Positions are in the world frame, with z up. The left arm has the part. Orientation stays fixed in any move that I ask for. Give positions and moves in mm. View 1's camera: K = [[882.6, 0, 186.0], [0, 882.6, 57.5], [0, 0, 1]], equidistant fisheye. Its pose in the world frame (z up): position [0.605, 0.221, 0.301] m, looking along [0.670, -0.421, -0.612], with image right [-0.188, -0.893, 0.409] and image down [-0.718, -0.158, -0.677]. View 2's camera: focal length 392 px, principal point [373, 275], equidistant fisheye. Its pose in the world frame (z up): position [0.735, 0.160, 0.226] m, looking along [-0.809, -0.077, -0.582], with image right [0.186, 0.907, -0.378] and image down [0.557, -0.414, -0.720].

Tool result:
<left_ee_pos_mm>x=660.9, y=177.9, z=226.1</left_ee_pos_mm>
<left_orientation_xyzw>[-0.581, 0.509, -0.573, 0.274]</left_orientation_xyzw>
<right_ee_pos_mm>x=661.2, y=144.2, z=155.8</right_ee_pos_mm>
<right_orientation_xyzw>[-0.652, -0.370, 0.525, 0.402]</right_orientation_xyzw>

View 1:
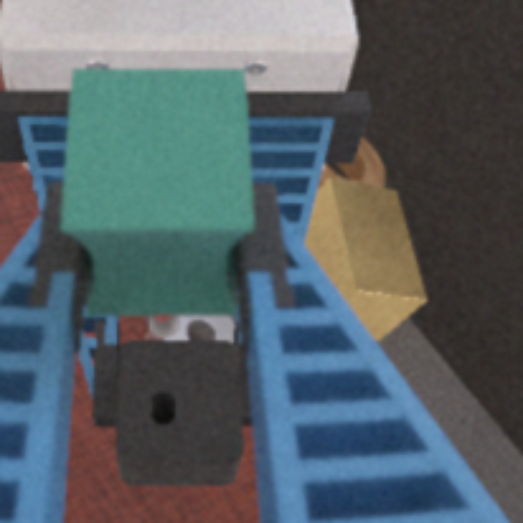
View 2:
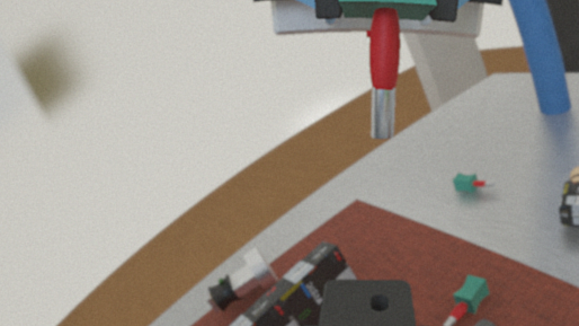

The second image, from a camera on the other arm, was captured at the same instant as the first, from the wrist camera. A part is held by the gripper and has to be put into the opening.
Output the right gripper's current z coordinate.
155.8

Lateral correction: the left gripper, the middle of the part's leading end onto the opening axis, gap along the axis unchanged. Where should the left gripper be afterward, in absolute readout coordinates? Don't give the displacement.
x=662.3, y=177.8, z=226.2

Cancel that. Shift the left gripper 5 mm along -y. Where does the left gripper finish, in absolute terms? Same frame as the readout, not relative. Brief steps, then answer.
Now at x=660.9, y=177.9, z=226.1
Move by x=0.0, y=-5.0, z=0.0
x: 660.9 + 0.0 = 660.9
y: 177.9 - 5.0 = 172.9
z: 226.1 + 0.0 = 226.1
=> x=660.9, y=172.9, z=226.1
